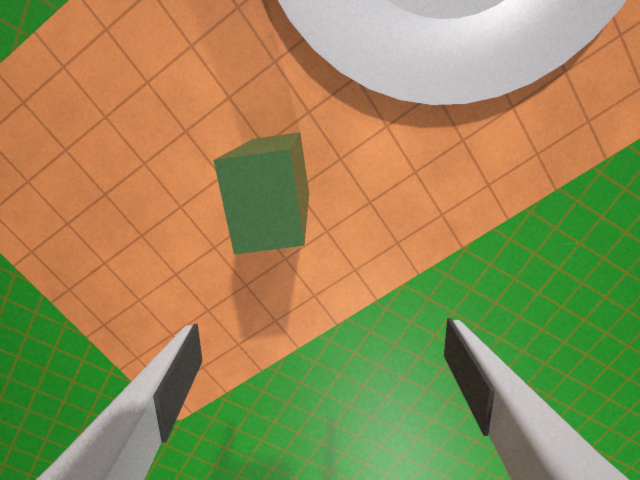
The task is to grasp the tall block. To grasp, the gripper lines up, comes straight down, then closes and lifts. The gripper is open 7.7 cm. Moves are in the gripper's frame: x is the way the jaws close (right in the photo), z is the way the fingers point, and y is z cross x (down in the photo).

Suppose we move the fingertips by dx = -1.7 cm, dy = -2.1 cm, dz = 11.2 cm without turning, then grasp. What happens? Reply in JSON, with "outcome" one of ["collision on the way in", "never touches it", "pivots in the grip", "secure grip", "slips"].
{"outcome": "secure grip"}

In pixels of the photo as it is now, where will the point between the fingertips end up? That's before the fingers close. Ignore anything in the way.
(289, 198)

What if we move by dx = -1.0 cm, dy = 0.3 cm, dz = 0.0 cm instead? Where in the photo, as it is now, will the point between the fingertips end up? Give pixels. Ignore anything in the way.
(292, 349)

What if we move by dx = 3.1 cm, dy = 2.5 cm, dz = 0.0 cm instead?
(417, 403)
